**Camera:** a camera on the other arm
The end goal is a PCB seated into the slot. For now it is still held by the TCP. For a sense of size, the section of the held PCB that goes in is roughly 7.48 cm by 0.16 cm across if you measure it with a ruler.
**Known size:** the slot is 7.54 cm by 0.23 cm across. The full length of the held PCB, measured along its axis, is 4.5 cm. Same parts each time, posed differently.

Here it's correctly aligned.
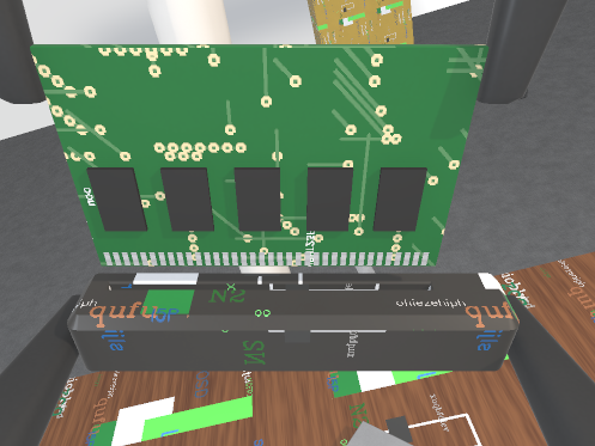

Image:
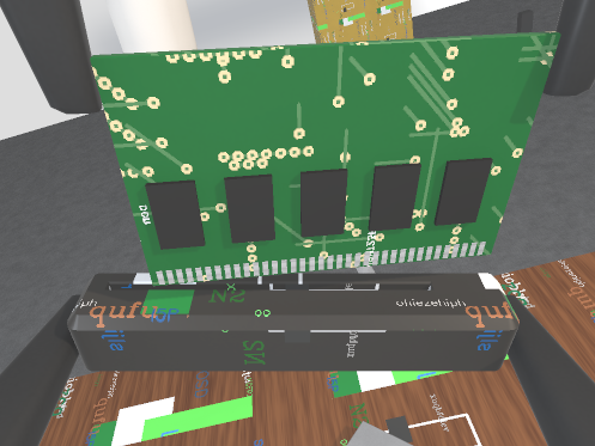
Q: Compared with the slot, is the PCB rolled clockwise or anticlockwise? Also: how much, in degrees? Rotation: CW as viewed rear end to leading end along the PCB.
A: 7° anticlockwise
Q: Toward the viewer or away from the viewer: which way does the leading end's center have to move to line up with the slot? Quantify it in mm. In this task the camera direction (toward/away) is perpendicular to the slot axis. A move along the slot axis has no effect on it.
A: 2.4 mm away
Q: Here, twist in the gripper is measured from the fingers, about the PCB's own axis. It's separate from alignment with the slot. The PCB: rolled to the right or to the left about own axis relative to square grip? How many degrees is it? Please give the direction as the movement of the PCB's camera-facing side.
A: 0°
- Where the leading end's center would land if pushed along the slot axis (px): (325, 293)
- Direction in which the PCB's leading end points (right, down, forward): [0.02, 0.76, 0.65]

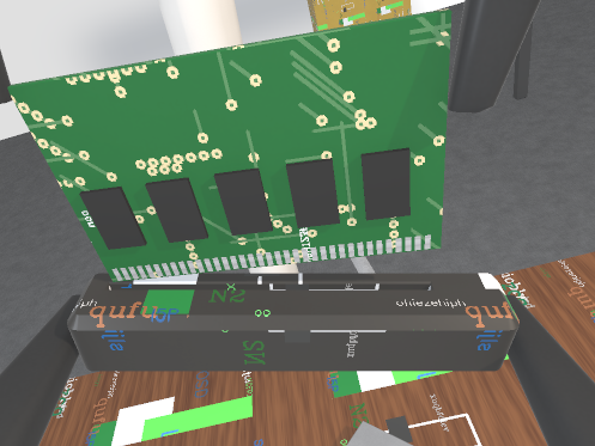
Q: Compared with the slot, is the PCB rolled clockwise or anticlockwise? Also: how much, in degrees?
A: 3° clockwise
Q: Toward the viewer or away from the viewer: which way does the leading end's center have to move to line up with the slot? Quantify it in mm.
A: 0.1 mm away
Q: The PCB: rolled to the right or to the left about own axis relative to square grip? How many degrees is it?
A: 0°
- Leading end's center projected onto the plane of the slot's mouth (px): (269, 286)
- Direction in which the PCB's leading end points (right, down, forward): [0.17, 0.75, 0.65]

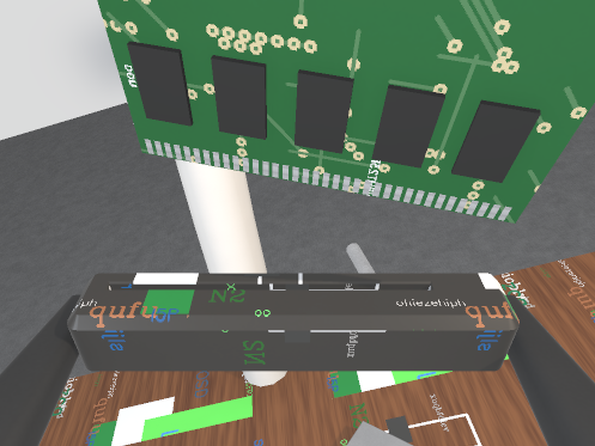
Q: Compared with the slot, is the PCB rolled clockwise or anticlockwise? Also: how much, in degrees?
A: 13° clockwise
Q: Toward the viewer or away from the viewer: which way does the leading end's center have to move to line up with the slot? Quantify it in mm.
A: 0.1 mm away
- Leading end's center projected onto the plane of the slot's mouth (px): (318, 286)
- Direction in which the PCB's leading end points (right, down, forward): [-0.04, 0.55, 0.84]

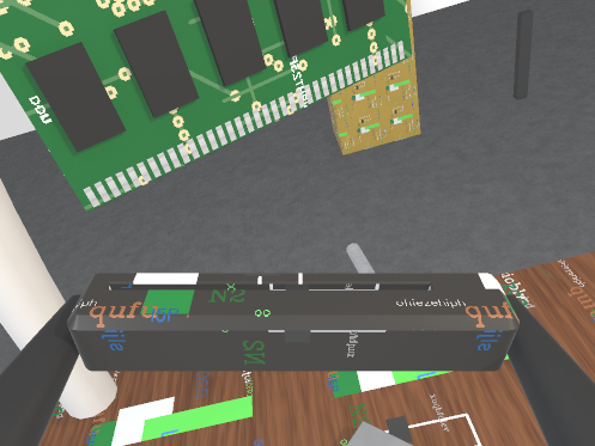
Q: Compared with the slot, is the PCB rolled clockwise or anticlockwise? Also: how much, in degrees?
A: 31° anticlockwise
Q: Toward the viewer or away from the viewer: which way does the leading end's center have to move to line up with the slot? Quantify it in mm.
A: 7.2 mm toward
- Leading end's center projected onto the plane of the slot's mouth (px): (270, 267)
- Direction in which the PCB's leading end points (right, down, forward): [0.27, 0.76, 0.60]

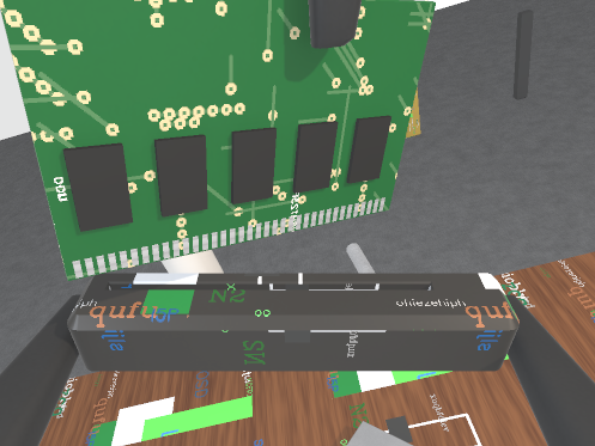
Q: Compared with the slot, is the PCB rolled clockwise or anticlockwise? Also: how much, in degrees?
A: 30° anticlockwise
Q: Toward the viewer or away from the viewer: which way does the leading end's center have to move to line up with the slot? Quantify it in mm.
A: 0.3 mm toward
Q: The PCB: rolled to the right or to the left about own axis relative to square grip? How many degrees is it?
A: 15° right
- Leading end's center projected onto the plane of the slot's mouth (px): (256, 285)
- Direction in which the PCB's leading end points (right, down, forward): [-0.08, 0.80, 0.59]

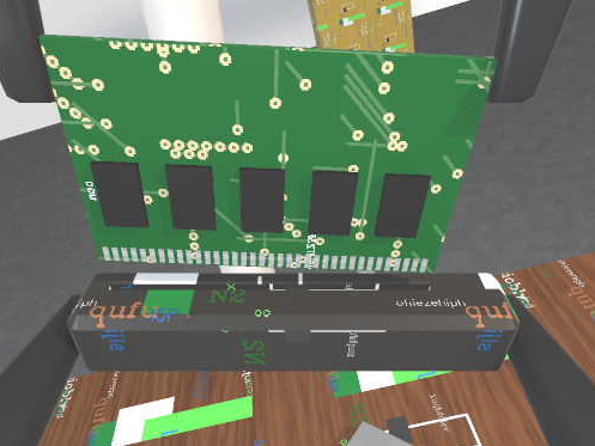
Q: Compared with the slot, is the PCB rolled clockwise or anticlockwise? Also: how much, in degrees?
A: 0°
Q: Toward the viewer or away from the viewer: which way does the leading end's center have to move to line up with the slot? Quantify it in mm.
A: 0.1 mm away
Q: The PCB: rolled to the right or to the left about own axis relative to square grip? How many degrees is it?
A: 0°
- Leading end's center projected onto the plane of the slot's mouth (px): (269, 286)
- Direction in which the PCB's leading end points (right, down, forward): [-0.05, 0.77, 0.64]

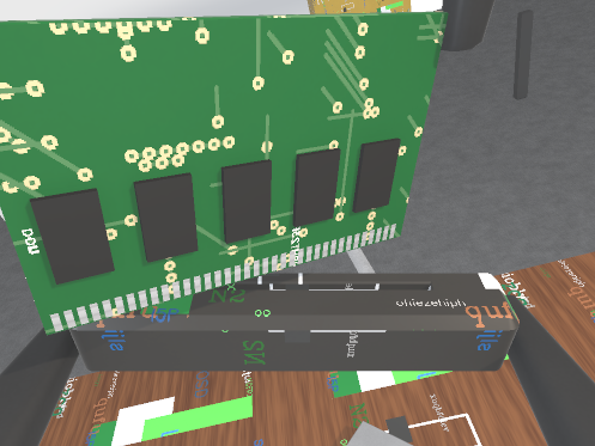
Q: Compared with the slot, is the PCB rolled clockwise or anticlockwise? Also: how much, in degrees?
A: 29° anticlockwise
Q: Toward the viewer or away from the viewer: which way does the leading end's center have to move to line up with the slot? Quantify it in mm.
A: 11.3 mm away
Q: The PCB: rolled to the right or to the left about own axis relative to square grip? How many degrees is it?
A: 0°
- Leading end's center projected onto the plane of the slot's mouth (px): (254, 320)
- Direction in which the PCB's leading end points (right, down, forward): [-0.05, 0.80, 0.60]
